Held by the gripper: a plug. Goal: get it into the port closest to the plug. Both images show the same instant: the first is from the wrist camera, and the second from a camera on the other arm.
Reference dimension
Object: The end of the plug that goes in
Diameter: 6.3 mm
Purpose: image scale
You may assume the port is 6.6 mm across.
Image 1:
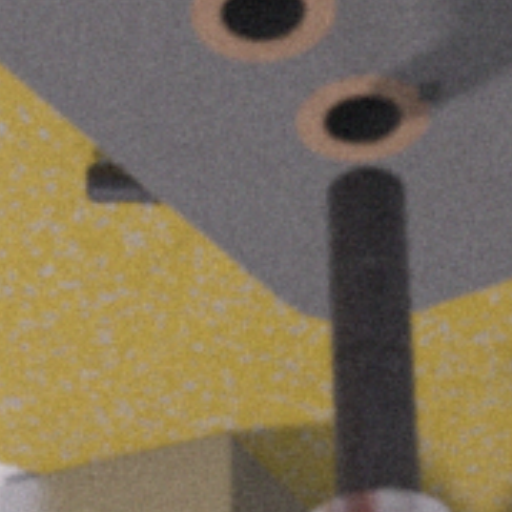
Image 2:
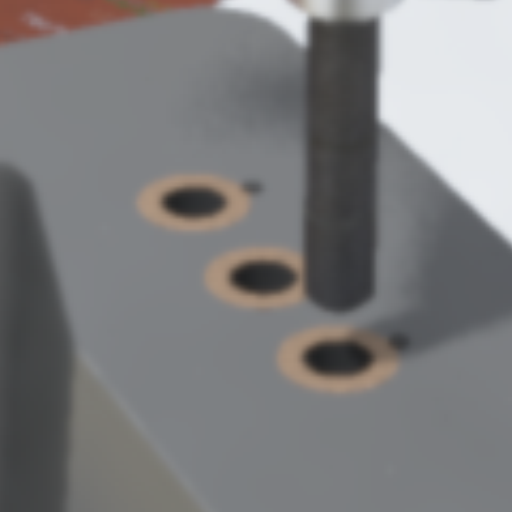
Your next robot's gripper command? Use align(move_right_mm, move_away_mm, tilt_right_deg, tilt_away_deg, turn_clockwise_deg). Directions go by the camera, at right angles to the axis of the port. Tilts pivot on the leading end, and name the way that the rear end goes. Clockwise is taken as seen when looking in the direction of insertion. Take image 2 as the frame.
align(0.0, 0.0, 0, 0, 0)
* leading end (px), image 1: (365, 182)
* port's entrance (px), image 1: (362, 119)
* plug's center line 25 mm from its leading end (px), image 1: (376, 459)
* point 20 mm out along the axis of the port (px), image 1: (372, 330)
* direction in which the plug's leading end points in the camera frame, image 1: [0.02, -0.93, 0.38]
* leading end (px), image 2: (339, 299)
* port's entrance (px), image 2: (338, 358)
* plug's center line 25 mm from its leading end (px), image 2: (343, 46)
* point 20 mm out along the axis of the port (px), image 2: (342, 161)
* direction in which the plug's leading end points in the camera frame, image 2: [-0.01, 0.85, 0.52]
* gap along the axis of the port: 6 mm
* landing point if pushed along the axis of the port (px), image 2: (337, 359)
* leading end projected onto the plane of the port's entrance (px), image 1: (362, 120)
